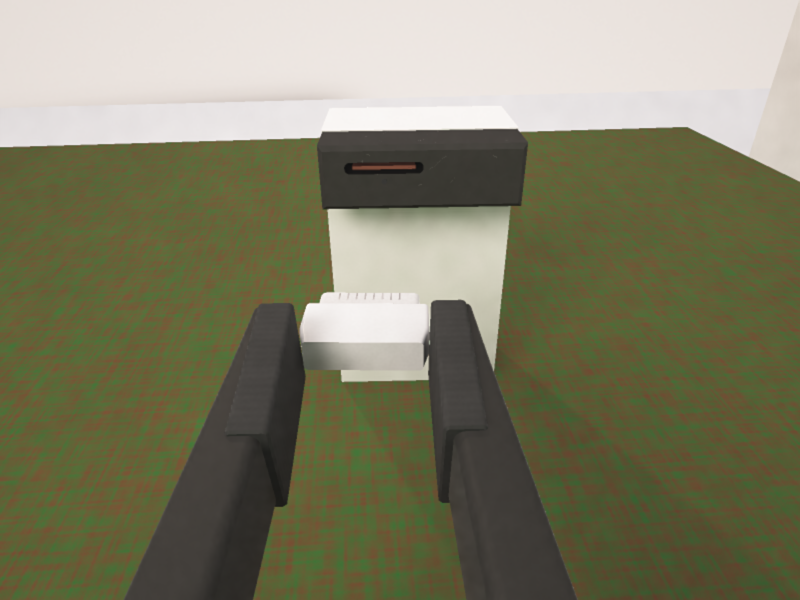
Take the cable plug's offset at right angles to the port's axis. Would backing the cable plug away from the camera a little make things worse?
Yes
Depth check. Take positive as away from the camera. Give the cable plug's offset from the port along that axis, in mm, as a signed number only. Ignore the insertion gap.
+19.8
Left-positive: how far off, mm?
3.0 mm
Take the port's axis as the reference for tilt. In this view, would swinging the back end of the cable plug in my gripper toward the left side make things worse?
Yes
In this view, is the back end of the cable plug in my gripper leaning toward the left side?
Yes
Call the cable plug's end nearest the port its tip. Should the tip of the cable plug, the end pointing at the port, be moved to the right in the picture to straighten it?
No
